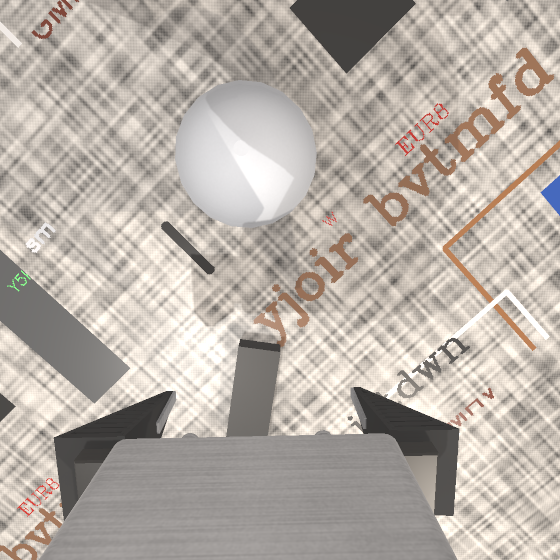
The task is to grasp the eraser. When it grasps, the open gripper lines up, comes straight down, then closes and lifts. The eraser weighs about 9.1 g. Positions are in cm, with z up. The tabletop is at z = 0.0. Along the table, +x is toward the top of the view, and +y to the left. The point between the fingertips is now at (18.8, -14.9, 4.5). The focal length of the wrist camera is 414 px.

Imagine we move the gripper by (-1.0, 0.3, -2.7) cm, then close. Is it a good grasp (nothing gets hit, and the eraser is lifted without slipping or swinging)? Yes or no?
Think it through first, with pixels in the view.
Open fingertips: (184, 388) and (333, 385)
Their height above the table: 1.8 cm
Way in: clear.
Between the pads: nothing. They close 0.7 cm short of it.
Answer: No

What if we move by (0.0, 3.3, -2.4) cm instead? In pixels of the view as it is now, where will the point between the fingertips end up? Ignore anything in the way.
(192, 370)
